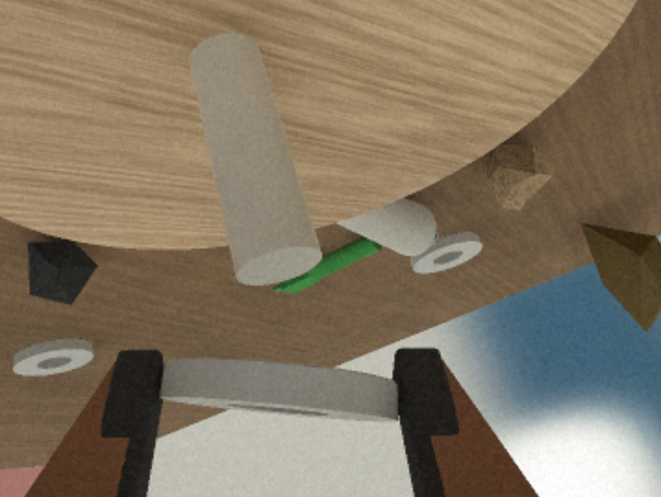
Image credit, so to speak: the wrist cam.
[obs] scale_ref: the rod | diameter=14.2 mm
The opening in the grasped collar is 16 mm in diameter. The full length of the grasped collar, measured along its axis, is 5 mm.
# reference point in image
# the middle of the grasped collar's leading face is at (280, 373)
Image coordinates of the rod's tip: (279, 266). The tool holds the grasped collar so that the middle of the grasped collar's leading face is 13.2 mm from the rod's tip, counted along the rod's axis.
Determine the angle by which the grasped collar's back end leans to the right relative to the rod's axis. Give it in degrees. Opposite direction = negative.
-19

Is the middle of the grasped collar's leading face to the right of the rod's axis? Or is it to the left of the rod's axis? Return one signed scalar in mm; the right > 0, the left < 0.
-4.1

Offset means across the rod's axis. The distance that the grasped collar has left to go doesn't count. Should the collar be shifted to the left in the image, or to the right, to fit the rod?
It should be shifted to the right.

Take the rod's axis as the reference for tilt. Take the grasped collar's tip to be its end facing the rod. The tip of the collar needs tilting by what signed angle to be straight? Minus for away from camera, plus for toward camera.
-6°

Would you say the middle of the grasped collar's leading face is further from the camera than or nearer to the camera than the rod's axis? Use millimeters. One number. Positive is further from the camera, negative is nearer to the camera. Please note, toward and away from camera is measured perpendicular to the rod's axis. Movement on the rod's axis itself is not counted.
10.5

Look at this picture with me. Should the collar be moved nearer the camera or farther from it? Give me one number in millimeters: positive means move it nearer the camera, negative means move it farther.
+10.5 mm
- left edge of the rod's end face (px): (236, 278)
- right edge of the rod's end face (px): (322, 255)
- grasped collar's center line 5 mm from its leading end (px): (277, 408)
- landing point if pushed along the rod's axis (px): (261, 294)
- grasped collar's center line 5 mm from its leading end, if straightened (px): (288, 406)
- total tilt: 20°
